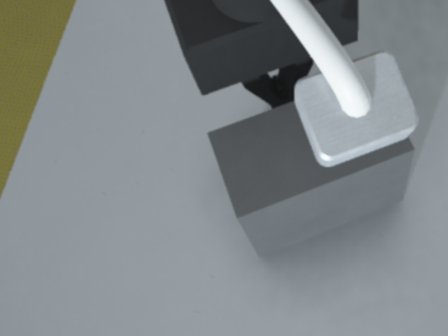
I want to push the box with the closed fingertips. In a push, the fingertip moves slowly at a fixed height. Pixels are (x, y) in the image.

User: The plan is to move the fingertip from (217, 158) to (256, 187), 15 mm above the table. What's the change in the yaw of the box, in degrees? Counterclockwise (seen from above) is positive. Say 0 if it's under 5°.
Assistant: 15
